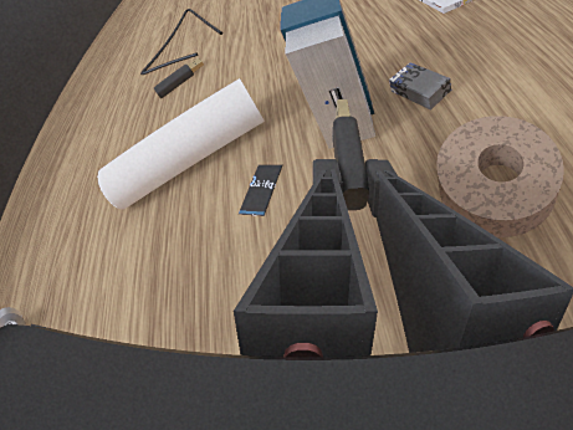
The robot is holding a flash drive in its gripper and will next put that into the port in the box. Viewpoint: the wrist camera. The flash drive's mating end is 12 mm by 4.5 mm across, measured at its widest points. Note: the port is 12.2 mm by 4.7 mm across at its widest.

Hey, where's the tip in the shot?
(341, 109)

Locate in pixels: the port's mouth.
(337, 99)

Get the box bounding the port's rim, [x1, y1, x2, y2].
[328, 87, 346, 110]

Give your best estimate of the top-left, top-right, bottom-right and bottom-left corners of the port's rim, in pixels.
(328, 90), (338, 87), (346, 107), (336, 110)

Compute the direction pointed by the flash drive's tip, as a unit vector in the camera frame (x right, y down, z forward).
[-0.05, -0.78, 0.62]

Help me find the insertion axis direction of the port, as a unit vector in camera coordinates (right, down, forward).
[-0.03, -0.76, 0.65]

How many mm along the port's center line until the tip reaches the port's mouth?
8 mm

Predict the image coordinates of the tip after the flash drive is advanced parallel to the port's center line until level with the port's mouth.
(339, 98)

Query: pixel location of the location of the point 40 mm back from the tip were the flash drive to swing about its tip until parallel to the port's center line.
(351, 178)

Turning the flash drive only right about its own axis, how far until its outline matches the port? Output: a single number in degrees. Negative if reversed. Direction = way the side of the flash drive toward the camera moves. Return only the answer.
-20

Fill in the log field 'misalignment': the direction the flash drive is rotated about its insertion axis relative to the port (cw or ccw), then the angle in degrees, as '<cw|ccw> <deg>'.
cw 20

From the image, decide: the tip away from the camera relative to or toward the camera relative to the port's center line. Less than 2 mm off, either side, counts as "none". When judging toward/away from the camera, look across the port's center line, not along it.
none

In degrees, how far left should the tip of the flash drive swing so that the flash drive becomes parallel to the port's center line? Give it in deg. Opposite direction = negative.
0

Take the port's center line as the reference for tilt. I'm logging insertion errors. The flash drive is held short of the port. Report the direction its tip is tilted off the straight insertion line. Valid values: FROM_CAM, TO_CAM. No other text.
TO_CAM

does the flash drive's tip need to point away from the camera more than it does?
yes

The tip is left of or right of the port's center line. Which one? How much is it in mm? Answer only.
Right, 1 mm

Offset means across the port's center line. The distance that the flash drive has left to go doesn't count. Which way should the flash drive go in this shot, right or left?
It should go left.
